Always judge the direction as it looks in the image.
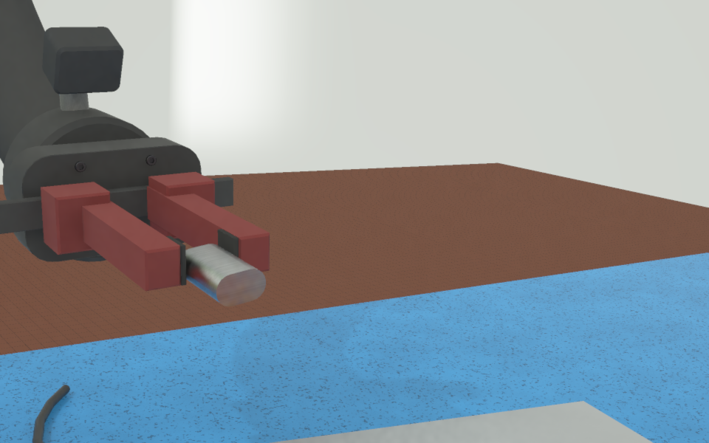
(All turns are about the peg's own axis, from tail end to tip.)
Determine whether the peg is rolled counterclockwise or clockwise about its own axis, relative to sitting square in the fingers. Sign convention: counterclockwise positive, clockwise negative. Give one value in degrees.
5

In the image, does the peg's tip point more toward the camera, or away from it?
toward

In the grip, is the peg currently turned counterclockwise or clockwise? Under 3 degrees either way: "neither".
counterclockwise
